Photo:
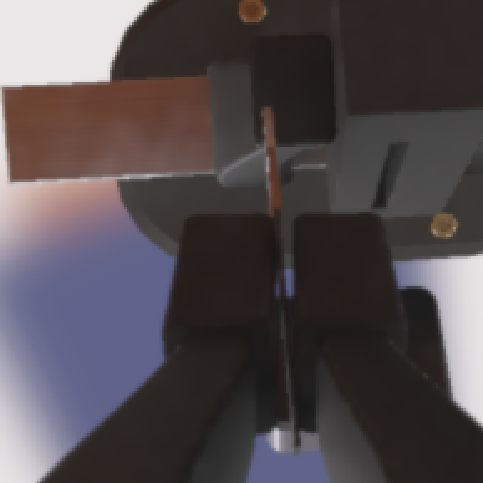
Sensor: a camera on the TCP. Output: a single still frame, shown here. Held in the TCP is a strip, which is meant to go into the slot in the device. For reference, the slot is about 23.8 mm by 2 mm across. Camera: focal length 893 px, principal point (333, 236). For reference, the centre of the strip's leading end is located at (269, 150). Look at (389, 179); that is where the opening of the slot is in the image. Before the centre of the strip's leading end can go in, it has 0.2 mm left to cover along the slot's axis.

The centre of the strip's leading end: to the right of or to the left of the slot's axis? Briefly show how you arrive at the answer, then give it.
Leading end at (269, 150), slot at (389, 179)
Gap along the axis ≈ 0.2 mm
Pushed straight in, it lands at (269, 149)
Its miss has a component of 116.4 px left
Scale that way ≈ 8.75 px/mm
Offset = 116.4 / 8.75 = 13.3 mm
Answer: Left

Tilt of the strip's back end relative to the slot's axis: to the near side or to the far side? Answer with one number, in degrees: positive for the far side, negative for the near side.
0

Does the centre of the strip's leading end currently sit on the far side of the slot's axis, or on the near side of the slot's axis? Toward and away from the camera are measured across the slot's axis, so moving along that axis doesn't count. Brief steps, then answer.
Leading end at (269, 150), slot at (389, 179)
Gap along the axis ≈ 0.2 mm
Pushed straight in, it lands at (269, 149)
Its miss has a component of 40.5 px to the near side
Scale that way ≈ 3.02 px/mm
Offset = 40.5 / 3.02 = 13.4 mm
Answer: Near side

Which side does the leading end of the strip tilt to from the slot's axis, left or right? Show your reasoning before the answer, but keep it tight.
Leading end at (269, 150)
30 mm back along its center line: (295, 435)
If it were straight, that would be at (287, 436)
The difference has a component of 8.1 px right
At about 10.19 px/mm, that's 8.1 / 10.19 = 0.8 mm
Its back end leans asin(0.8 / 30) = 2° that way, so its leading end points left
Answer: Left
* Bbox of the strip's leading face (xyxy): [262, 107, 274, 185]
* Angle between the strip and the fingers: 46°
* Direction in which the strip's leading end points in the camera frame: [-0.10, -0.96, 0.27]
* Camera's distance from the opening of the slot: 10.9 cm
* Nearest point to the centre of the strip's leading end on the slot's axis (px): (389, 181)
